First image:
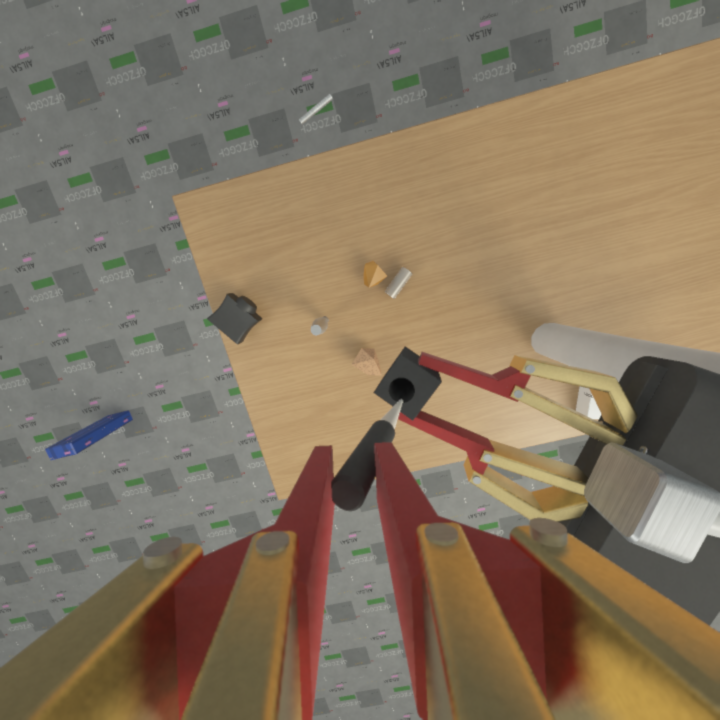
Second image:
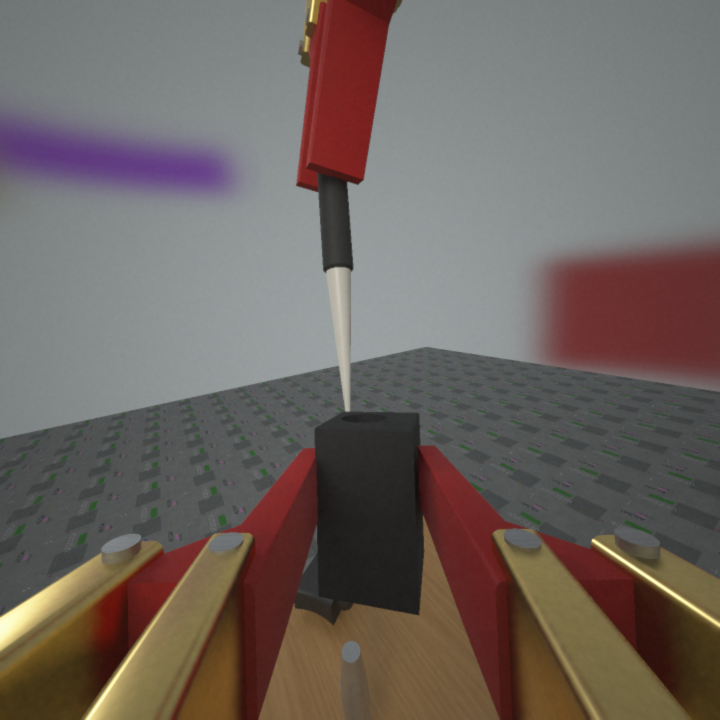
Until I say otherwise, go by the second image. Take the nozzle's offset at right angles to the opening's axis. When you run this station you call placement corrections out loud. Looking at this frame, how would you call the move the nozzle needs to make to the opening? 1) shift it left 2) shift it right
2
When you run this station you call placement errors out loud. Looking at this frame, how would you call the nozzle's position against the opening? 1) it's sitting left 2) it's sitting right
1
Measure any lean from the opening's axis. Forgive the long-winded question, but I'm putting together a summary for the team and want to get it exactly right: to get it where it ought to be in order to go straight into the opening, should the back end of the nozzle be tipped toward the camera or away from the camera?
Toward
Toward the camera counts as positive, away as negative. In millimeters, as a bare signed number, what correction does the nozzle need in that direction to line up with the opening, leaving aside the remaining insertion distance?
-2
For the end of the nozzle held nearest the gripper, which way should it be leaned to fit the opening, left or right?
right
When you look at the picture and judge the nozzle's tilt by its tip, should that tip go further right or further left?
The tip should go further left.
